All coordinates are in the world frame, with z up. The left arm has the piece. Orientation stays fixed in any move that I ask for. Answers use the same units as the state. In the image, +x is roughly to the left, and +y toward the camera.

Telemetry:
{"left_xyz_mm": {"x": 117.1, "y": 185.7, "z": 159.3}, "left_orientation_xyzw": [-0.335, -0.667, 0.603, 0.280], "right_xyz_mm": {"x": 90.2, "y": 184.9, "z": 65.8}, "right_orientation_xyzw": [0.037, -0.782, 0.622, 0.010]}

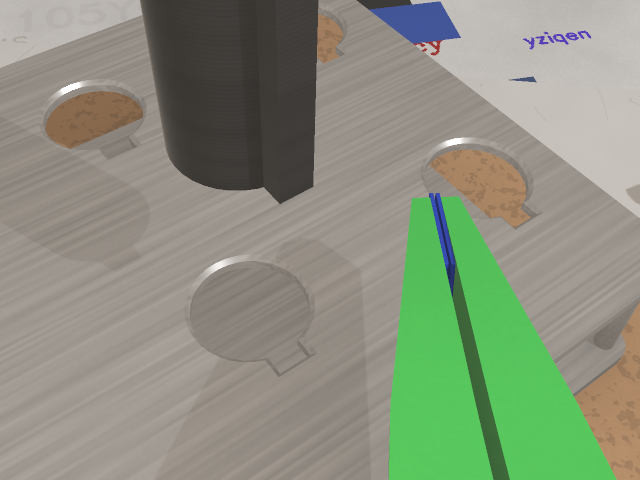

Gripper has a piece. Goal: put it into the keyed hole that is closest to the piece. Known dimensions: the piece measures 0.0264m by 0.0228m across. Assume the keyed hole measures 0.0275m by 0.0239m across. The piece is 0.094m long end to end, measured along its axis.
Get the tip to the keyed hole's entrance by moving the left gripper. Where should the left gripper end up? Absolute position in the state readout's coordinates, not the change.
{"x": 117.3, "y": 185.9, "z": 115.2}
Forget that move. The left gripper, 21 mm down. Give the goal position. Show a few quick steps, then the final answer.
Now at {"x": 117.1, "y": 185.7, "z": 159.3}
Move by {"x": 0.0, "y": 0.0, "z": -21.0}
x: 117.1 + 0.0 = 117.1
y: 185.7 + 0.0 = 185.7
z: 159.3 - 21.0 = 138.3
Final answer: {"x": 117.1, "y": 185.7, "z": 138.3}
